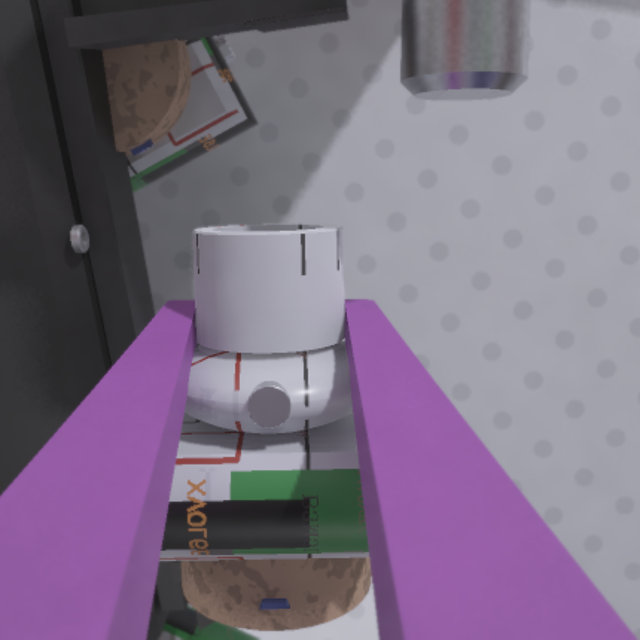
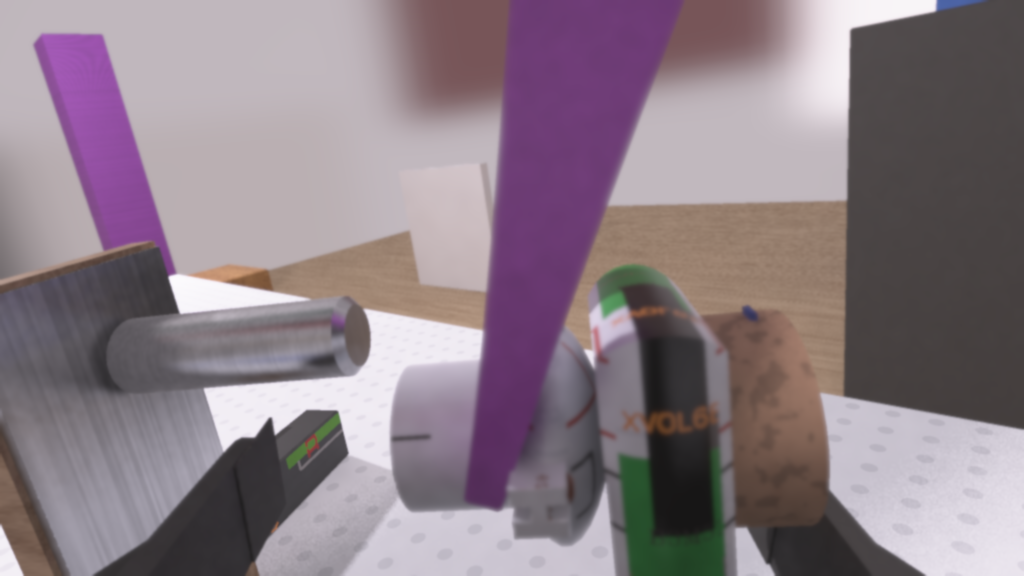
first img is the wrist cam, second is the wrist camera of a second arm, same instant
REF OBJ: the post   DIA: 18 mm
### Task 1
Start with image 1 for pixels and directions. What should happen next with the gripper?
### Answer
Move the held object 0.0295 m to the right and 0.0078 m nearer to the camera. Then push it straight on.
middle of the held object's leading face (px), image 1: (268, 228)
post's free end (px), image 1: (462, 95)
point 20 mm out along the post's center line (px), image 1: (458, 233)
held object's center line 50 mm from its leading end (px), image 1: (275, 519)
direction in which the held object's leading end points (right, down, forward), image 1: [-0.02, -0.99, -0.14]
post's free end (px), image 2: (358, 335)
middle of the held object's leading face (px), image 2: (414, 436)
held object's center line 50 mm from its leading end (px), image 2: (715, 417)
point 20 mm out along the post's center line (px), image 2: (445, 326)
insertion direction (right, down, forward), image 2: [-0.98, 0.10, 0.16]
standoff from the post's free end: 0.0197 m
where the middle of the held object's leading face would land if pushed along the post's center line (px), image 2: (308, 442)
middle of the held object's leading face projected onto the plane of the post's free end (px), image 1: (267, 104)
